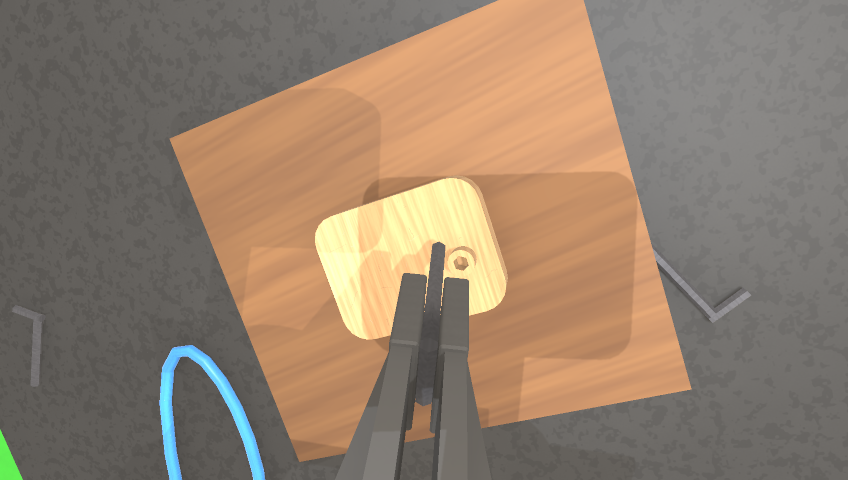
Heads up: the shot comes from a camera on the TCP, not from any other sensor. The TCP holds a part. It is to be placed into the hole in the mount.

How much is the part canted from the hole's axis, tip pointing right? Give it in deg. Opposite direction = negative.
-7

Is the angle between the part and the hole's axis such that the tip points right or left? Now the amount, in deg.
7° left

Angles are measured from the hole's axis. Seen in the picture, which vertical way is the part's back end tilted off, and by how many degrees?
Down, 19°

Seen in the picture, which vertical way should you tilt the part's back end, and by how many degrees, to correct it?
Up, 19°

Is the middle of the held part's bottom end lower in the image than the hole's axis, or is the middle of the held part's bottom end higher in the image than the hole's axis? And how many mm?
4.8 mm higher

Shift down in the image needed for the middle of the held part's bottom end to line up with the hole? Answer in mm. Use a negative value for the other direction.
4.8
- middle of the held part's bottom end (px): (438, 247)
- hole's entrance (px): (461, 263)
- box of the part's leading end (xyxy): [431, 241, 445, 253]
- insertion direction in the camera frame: [0.21, -0.21, 0.95]
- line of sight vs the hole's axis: 17°
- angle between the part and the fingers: 0°
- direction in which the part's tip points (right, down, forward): [0.08, -0.52, 0.85]
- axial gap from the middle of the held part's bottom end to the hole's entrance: 0.8 mm
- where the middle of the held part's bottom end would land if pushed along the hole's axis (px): (439, 246)
